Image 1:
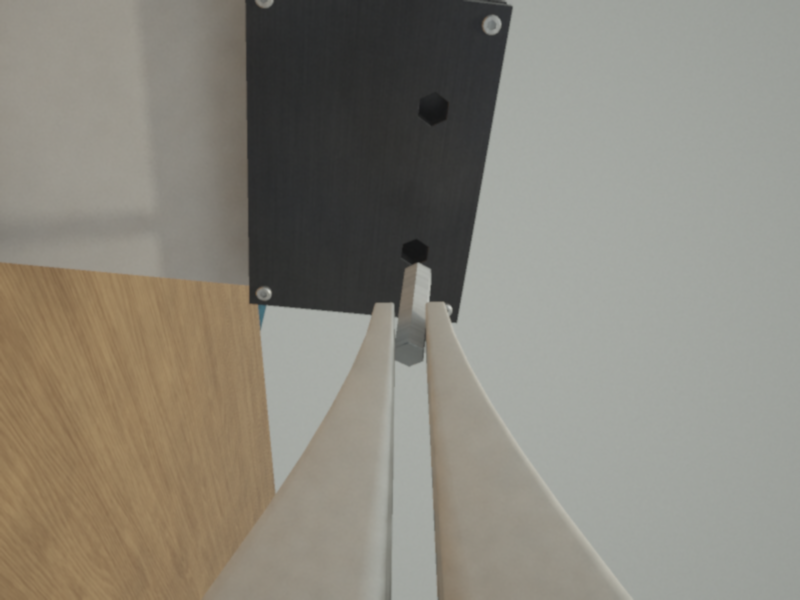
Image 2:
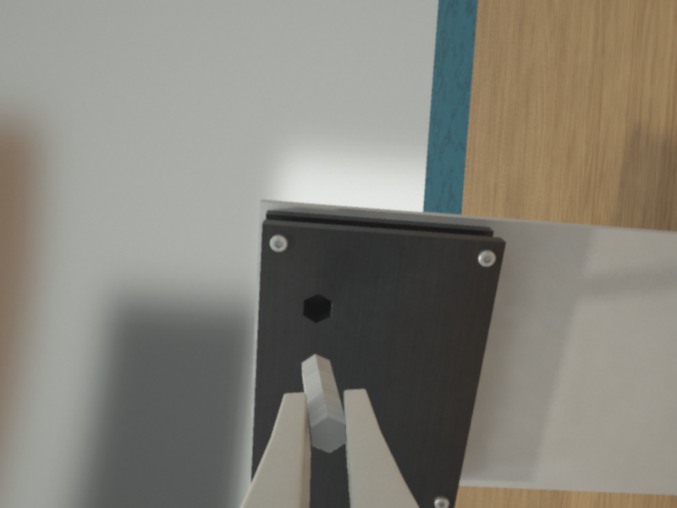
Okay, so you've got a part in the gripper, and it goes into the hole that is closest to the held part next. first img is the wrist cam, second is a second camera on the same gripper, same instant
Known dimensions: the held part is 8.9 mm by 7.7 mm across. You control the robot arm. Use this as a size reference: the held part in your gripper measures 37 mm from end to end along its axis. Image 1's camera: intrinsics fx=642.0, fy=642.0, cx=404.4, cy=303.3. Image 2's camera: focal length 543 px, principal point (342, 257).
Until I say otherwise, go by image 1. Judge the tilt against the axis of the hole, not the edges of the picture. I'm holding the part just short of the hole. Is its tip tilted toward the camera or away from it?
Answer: Toward the camera.

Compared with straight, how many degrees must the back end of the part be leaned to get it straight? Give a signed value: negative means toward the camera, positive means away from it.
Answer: -8°

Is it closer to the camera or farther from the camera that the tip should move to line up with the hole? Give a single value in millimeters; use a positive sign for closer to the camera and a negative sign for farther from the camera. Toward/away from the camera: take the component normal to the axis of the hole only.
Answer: -5.8

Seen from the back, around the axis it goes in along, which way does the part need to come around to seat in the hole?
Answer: Clockwise

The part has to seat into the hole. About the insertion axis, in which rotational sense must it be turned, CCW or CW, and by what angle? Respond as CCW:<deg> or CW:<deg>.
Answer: CW:7

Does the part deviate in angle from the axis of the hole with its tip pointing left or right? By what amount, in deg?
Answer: right, 5°

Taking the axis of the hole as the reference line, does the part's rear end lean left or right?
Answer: left
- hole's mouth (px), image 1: (414, 252)
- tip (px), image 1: (418, 274)
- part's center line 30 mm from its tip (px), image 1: (410, 338)
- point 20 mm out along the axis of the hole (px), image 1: (415, 279)
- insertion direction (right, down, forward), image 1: [0.00, -0.50, 0.87]
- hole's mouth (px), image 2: (317, 308)
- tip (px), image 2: (316, 368)
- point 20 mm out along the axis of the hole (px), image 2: (317, 337)
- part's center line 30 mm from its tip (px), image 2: (326, 419)
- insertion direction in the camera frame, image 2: [-0.04, -0.32, 0.95]
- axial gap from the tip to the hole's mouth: 27.7 mm
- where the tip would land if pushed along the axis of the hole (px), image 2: (316, 325)
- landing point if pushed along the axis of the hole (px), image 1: (416, 237)

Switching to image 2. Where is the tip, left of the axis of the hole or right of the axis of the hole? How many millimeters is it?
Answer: left, 0.4 mm

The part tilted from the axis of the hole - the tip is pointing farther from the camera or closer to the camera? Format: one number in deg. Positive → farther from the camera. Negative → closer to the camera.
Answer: 8

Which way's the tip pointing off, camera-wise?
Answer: Away from the camera.

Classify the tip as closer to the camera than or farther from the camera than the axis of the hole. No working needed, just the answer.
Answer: farther

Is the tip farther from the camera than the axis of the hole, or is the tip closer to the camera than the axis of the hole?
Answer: farther
